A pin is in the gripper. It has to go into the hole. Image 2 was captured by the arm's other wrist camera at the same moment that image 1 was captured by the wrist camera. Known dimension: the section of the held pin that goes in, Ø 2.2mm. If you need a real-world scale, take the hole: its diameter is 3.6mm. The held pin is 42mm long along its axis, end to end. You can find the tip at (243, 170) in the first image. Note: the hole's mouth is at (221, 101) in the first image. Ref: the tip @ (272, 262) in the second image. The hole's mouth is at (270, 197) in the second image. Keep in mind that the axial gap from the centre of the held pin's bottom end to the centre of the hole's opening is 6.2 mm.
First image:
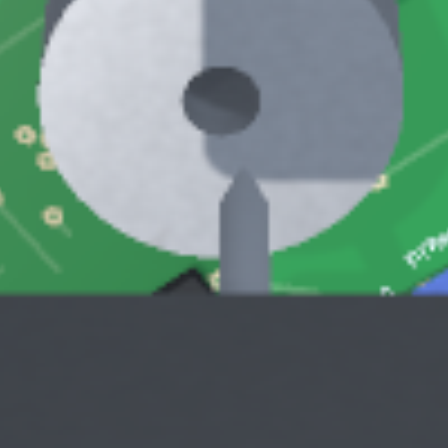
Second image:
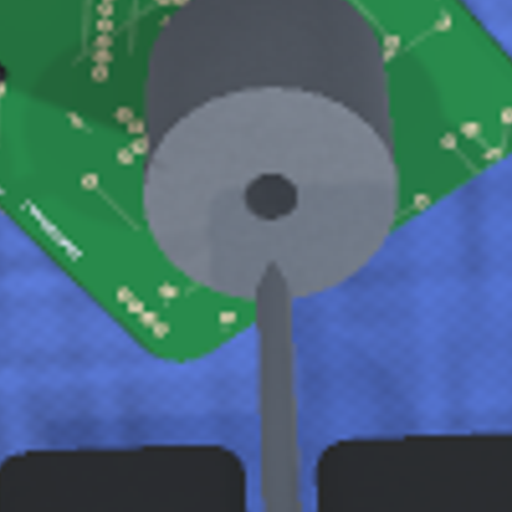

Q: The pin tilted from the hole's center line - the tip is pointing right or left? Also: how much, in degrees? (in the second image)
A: 0 degrees
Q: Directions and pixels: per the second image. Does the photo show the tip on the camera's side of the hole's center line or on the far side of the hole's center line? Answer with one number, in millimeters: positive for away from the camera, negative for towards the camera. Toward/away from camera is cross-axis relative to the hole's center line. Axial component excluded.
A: +1.0
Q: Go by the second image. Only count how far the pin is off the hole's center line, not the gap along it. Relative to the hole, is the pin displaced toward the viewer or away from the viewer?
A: Away from the viewer
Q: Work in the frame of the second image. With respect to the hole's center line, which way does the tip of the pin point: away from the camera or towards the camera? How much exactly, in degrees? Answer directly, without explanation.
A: 0 degrees
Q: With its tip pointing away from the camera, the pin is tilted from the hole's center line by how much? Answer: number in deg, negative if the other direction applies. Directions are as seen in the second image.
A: 0
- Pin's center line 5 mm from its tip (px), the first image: (244, 228)
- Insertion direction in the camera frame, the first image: [0.00, -0.61, 0.79]
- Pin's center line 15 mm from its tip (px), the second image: (277, 404)
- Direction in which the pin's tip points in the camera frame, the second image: [-0.02, -0.55, 0.84]
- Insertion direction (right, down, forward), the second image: [-0.02, -0.55, 0.84]
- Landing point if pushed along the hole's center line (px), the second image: (270, 209)
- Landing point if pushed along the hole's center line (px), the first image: (243, 103)
